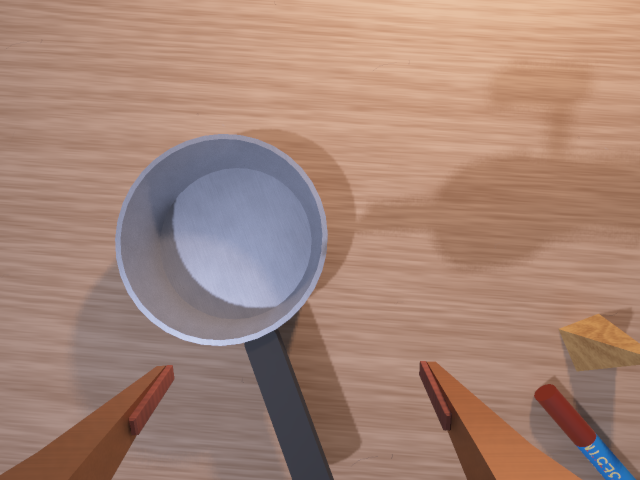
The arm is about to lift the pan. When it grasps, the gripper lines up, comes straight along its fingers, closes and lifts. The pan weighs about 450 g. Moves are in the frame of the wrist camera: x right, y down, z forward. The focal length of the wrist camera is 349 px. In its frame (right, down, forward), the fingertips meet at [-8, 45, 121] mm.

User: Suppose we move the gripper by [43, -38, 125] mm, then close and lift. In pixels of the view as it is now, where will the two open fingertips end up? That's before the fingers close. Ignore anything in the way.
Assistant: [308, 250] and [429, 248]

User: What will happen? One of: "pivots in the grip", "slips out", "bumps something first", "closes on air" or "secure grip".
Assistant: pivots in the grip
